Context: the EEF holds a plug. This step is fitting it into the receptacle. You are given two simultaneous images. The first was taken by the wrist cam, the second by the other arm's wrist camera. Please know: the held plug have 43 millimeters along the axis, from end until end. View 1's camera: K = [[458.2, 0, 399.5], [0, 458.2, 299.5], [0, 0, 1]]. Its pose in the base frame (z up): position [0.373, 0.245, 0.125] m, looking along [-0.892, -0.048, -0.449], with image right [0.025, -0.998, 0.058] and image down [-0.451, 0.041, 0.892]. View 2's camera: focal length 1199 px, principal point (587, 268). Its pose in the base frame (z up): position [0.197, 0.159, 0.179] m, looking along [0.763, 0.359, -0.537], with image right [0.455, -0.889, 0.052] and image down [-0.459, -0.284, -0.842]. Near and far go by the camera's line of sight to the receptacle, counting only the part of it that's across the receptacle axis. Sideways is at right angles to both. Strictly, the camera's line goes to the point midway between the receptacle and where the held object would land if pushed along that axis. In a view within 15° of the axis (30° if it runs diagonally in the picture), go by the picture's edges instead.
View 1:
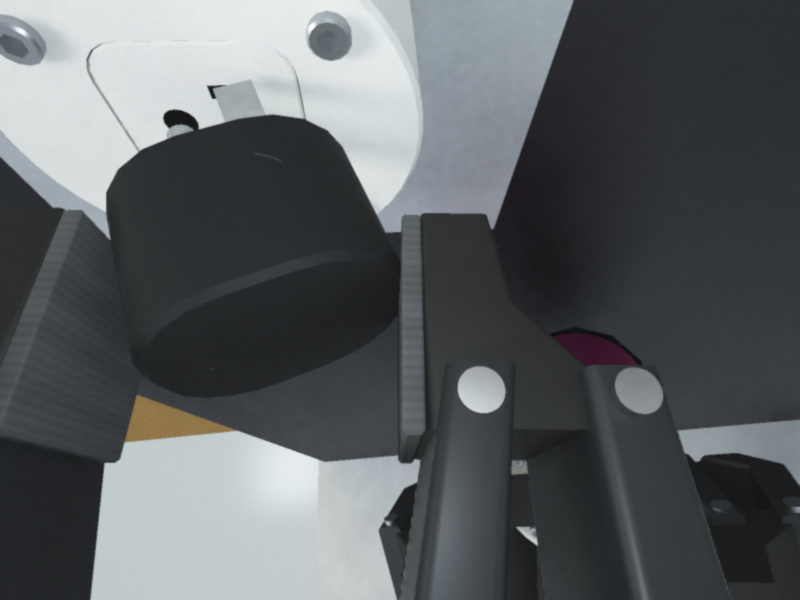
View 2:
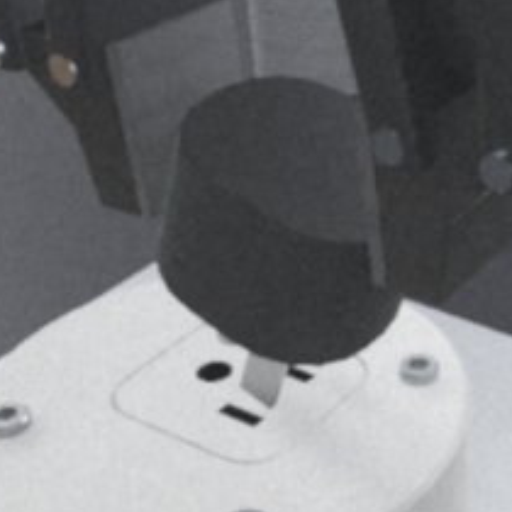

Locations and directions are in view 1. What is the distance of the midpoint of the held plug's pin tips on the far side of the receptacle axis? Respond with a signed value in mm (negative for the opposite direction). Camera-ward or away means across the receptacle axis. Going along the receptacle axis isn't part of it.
-3
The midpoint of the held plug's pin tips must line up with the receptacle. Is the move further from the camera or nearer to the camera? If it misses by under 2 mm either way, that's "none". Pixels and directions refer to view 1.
Further
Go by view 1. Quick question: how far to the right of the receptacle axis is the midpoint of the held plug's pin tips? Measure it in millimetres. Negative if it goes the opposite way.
0
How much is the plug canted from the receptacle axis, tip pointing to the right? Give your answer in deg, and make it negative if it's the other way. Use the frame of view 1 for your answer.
-18
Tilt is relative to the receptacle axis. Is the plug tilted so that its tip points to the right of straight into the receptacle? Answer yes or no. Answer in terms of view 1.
no
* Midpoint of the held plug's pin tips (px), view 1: (214, 125)
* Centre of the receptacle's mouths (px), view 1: (213, 122)
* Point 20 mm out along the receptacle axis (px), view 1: (198, 209)
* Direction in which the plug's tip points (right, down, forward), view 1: [-0.39, -0.82, 0.41]
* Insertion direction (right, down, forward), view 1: [-0.06, -0.89, 0.45]
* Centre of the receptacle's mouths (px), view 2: (242, 382)
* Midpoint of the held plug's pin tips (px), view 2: (258, 358)
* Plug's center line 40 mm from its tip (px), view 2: (311, 172)
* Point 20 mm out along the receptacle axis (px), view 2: (229, 279)
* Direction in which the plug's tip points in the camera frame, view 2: [-0.36, 0.70, 0.62]
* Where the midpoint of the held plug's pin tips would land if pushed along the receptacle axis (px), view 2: (260, 377)
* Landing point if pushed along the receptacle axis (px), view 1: (217, 109)
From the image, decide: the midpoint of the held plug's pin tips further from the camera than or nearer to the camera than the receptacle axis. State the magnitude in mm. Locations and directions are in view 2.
Further, 1 mm
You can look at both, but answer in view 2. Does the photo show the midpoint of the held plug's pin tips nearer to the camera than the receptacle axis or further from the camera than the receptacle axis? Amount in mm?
Further, 1 mm
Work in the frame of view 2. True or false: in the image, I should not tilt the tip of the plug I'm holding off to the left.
True
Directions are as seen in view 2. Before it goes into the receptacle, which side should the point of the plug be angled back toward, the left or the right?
It should be angled back toward the right.
